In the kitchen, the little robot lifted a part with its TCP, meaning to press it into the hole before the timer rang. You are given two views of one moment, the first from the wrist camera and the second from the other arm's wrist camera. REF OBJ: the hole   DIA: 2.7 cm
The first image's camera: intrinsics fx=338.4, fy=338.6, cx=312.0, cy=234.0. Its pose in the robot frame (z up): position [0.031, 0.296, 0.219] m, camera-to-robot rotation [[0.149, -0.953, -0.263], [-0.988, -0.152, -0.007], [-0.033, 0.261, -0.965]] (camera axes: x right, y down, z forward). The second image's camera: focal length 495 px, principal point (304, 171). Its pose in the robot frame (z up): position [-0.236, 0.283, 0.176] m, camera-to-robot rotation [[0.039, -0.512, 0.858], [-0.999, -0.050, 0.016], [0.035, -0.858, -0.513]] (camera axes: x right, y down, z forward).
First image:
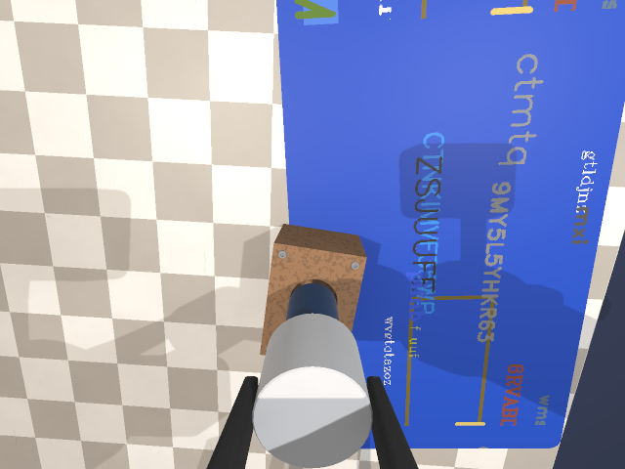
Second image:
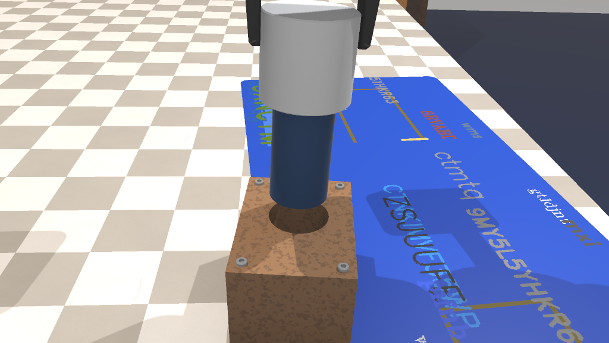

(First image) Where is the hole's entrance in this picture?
(313, 301)
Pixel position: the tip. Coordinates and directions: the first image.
(312, 305)
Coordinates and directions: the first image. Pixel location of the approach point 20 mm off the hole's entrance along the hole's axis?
(312, 319)
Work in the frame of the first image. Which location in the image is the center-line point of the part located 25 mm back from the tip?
(312, 329)
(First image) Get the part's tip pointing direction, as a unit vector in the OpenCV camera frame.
[0.00, -0.24, 0.97]
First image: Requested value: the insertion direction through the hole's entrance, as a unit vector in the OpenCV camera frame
[0.03, -0.26, 0.96]
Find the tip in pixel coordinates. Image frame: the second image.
(298, 193)
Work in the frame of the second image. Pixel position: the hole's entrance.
(298, 215)
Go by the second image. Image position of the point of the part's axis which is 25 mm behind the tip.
(301, 142)
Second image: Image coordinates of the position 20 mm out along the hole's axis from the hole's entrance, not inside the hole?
(300, 177)
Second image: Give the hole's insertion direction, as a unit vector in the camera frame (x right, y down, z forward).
[-0.03, 0.86, 0.51]
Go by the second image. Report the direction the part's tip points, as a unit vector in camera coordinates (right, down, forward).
[-0.06, 0.87, 0.49]
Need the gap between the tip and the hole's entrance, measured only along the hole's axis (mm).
10.2
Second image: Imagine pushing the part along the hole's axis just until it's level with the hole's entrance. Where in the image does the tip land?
(297, 211)
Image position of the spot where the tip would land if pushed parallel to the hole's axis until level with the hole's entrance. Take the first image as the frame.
(313, 297)
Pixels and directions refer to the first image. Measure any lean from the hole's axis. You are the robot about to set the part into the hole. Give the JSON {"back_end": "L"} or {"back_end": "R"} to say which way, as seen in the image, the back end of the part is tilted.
{"back_end": "R"}
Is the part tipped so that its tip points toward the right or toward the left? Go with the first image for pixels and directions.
Its tip points toward the left.
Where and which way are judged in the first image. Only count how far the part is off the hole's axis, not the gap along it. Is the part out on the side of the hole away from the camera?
No
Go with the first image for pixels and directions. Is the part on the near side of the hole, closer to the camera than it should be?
Yes
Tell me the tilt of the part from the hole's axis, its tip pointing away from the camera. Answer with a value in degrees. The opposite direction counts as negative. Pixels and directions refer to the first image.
1
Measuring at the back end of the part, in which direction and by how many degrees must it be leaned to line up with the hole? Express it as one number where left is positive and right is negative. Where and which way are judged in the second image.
+2°
